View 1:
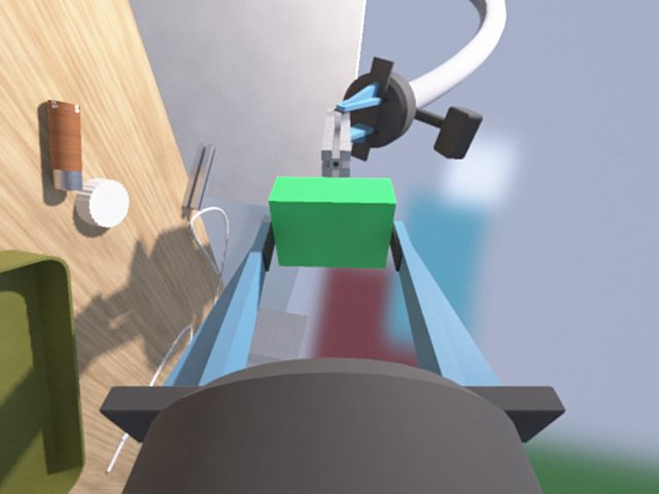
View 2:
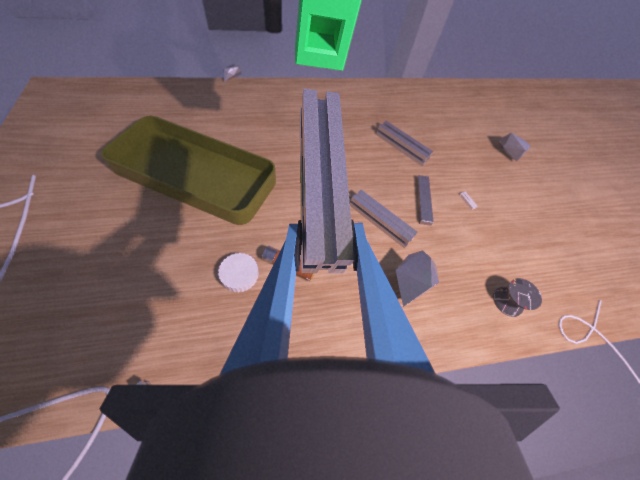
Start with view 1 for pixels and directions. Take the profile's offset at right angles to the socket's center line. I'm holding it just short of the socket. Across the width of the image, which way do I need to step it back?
To the left.
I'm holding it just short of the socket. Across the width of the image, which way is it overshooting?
To the right.
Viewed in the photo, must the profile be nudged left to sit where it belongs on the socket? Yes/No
Yes
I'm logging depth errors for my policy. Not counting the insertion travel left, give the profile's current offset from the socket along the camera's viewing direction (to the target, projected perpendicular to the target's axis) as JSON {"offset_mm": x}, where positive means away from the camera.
{"offset_mm": 6.4}
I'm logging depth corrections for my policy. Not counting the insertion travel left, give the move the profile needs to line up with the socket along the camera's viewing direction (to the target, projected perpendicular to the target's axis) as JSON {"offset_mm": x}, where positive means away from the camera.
{"offset_mm": -6.4}
